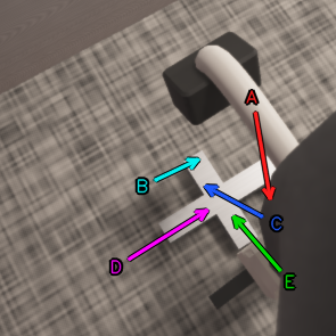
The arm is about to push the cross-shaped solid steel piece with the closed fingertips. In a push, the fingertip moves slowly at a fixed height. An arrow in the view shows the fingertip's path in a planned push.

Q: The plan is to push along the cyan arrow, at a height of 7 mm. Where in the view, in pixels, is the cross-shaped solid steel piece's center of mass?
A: (219, 200)

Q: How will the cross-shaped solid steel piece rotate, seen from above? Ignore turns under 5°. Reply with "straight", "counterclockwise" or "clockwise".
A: clockwise
